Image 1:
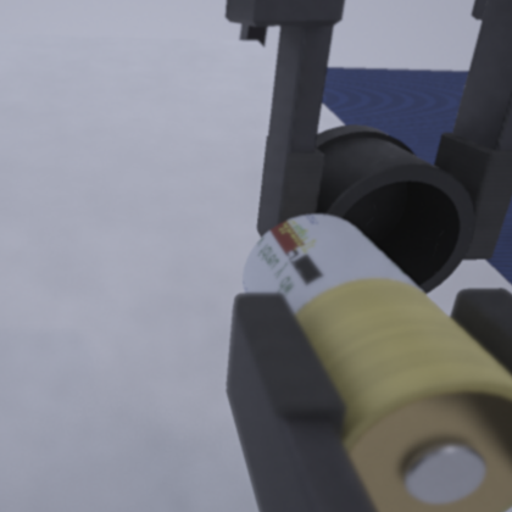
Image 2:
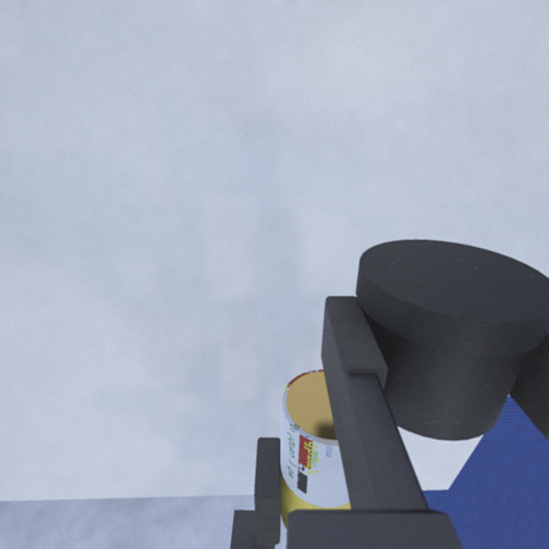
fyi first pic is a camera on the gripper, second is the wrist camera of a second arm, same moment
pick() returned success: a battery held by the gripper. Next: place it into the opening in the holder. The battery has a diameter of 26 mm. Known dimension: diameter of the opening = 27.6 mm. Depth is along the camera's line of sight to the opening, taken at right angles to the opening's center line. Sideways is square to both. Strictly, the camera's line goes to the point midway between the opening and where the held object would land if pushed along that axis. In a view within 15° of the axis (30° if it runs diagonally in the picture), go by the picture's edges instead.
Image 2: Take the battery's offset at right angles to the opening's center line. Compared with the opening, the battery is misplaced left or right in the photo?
Left
